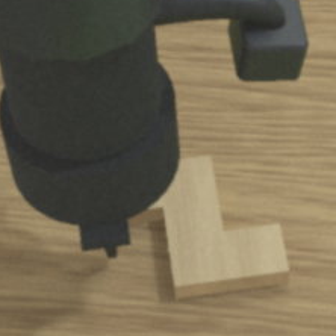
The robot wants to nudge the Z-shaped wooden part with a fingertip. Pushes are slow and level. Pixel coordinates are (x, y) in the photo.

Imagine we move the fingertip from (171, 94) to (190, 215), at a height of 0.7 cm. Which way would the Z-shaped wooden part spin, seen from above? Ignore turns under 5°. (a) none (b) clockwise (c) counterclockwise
a
